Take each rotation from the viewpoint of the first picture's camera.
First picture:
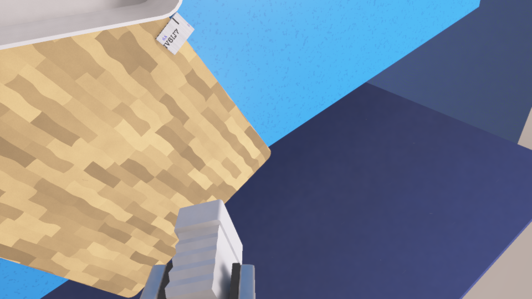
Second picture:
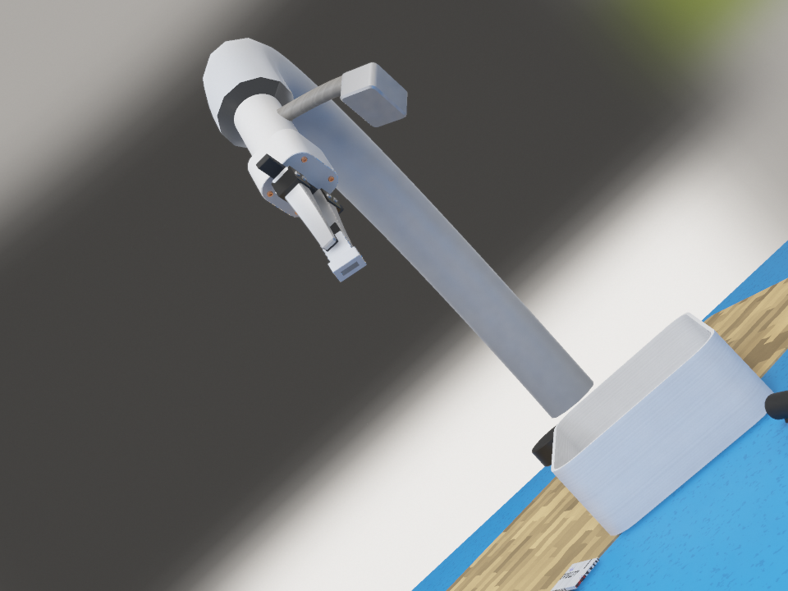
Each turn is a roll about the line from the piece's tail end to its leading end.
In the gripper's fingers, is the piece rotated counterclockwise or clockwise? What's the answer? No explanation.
Counterclockwise
